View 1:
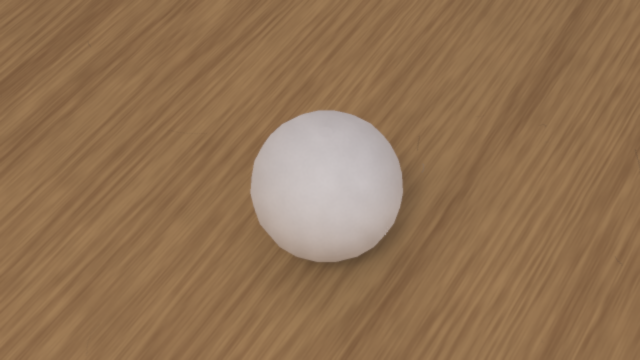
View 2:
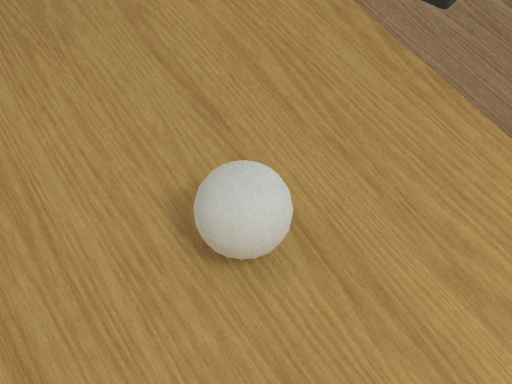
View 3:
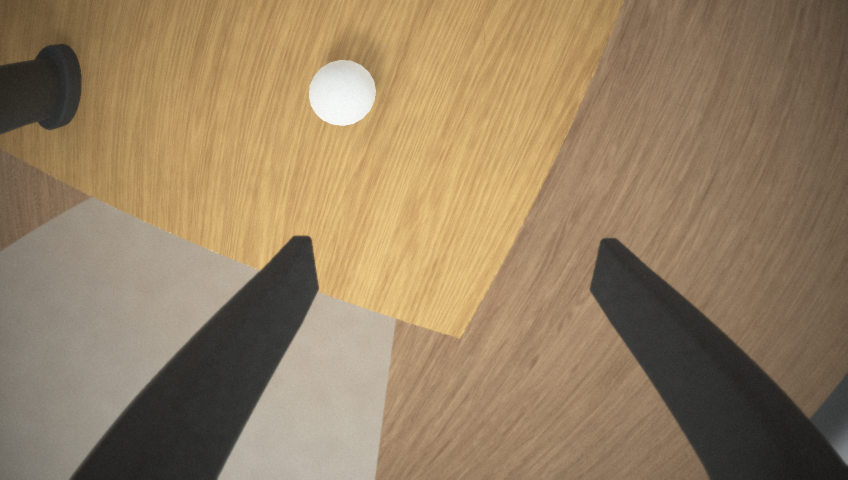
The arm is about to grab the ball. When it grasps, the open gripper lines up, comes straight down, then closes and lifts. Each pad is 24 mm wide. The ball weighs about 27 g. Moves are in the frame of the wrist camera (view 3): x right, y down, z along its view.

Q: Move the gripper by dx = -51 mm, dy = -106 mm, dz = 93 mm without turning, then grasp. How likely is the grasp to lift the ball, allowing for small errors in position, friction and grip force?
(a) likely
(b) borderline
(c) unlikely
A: a
